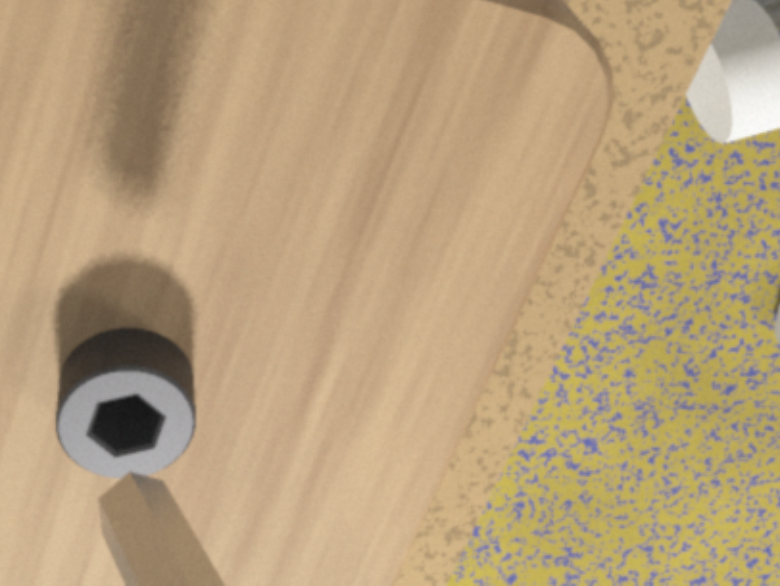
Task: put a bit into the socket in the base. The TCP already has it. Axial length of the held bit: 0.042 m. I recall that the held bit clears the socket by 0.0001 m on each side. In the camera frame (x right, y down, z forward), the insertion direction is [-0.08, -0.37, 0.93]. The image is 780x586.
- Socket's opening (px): (126, 425)
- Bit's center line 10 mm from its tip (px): (160, 559)
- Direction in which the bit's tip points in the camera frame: [-0.36, -0.13, 0.92]
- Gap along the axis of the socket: 11.6 mm
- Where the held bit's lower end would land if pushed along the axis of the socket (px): (132, 425)
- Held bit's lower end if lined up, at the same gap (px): (124, 505)
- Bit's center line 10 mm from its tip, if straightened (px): (130, 585)
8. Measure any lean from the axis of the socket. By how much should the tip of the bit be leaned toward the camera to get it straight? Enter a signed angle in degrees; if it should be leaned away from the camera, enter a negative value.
14°
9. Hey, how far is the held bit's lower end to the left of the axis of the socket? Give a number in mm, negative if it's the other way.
-0.7
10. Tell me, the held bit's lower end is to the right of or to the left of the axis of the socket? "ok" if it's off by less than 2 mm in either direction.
ok
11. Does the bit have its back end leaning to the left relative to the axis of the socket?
No
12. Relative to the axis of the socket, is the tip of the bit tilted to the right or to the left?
Left
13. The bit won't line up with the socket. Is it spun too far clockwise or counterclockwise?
It's spun 19° too far counterclockwise.
